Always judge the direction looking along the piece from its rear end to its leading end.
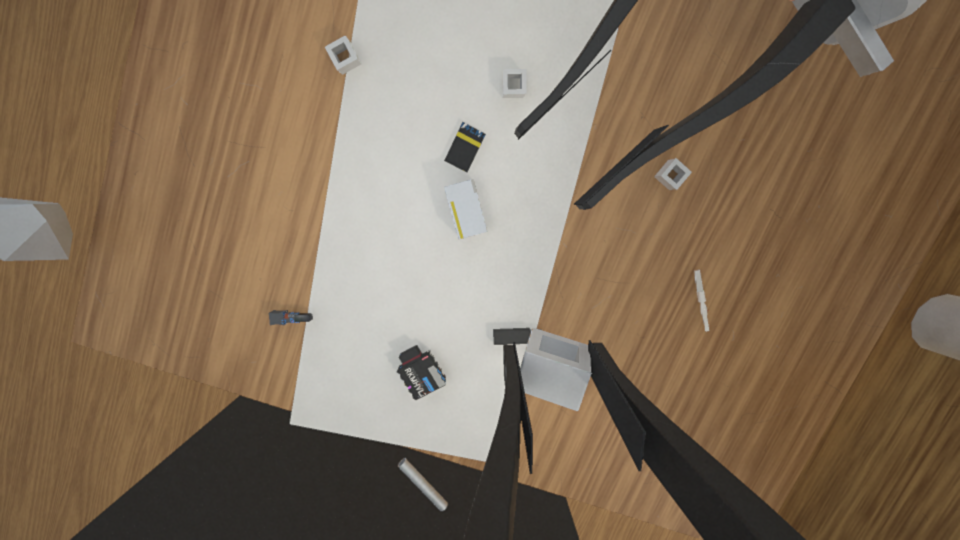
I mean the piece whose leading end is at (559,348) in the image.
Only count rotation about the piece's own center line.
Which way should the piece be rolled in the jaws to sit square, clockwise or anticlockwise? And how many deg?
clockwise, 15°
